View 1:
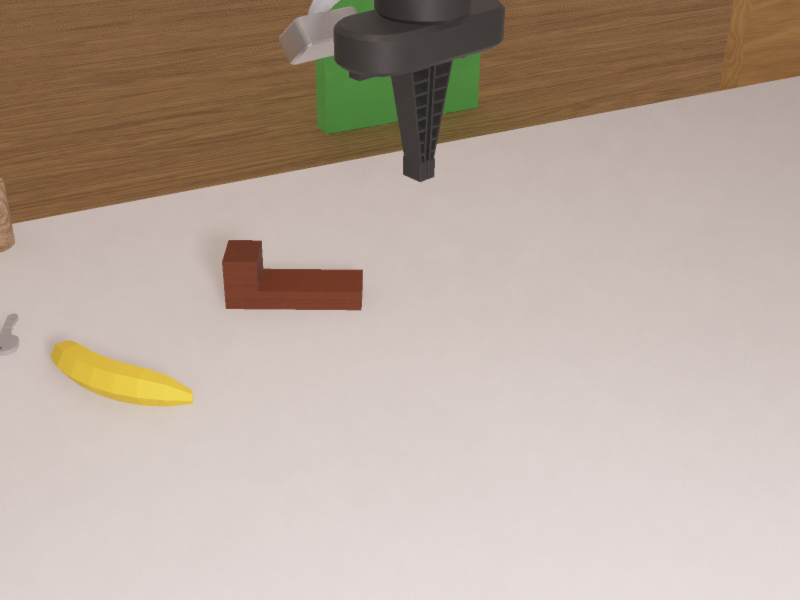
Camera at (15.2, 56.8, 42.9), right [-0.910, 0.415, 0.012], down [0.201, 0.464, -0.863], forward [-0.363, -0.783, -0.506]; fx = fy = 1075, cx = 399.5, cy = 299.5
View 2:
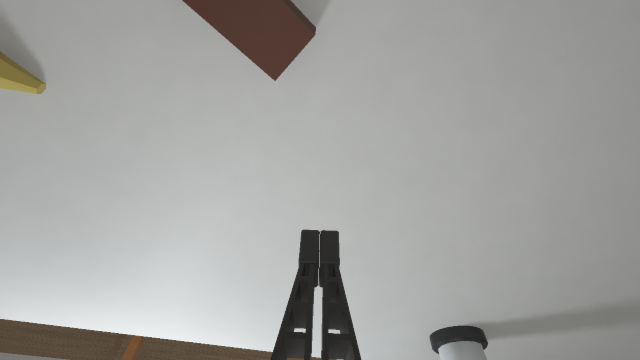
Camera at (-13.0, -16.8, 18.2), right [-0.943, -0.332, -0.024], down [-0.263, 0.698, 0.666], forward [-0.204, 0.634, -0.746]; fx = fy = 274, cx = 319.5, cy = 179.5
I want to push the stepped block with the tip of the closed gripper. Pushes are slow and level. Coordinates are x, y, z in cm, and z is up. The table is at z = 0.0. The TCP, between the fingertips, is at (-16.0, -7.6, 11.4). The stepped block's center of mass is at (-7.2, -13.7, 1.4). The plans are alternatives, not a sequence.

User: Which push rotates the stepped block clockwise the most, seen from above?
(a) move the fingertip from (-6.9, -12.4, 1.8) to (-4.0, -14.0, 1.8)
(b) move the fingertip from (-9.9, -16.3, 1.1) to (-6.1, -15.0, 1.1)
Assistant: (a)
